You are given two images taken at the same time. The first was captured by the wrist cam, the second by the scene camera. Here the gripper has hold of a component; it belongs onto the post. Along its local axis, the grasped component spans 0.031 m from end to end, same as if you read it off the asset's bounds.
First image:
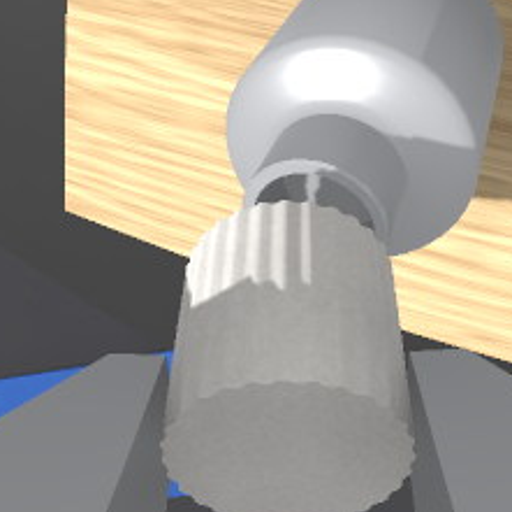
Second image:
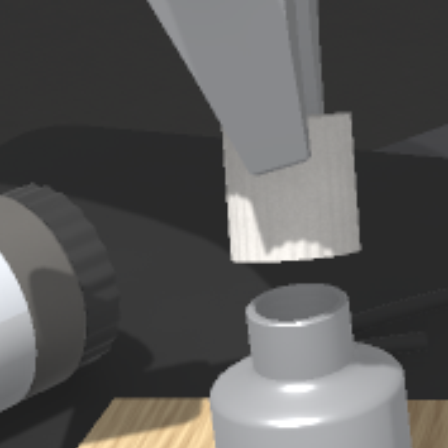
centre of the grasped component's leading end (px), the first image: [289, 282]
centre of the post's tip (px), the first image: [313, 226]
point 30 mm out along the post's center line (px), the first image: [243, 368]
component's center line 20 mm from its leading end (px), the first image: [288, 390]
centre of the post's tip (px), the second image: [297, 303]
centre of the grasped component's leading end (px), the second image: [296, 254]
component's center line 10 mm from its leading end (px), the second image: [292, 210]
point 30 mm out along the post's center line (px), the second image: [282, 179]
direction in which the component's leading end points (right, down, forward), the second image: [0.07, 1.00, 0.01]
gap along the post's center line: 11.8 mm
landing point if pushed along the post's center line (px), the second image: [301, 302]
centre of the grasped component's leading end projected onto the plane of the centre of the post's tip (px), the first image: [313, 232]
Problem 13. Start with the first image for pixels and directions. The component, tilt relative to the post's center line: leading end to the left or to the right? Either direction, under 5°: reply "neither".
left
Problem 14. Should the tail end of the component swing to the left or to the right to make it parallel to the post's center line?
left
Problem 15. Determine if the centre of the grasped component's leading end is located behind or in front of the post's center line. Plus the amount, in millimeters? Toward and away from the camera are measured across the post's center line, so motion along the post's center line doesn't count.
behind, 1.0 mm
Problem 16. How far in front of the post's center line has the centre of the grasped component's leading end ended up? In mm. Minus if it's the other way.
-1.0
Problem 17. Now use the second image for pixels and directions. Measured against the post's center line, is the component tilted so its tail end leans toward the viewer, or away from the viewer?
away
